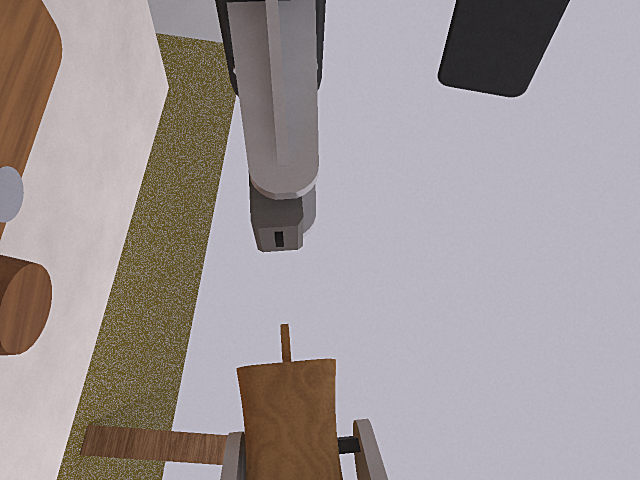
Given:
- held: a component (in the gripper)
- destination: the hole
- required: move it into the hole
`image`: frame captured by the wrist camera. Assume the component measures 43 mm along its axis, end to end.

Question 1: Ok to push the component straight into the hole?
Yes. It's lined up and straight, so slide it straight in.
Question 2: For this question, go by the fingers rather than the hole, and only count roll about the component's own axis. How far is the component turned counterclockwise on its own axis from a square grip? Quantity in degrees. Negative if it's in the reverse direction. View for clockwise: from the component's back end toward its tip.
0
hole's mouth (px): (279, 239)
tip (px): (284, 328)
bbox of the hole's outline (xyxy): [273, 231, 284, 247]
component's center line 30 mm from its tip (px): (293, 464)
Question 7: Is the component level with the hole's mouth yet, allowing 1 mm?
no
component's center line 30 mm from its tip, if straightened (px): (293, 464)
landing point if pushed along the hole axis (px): (279, 239)
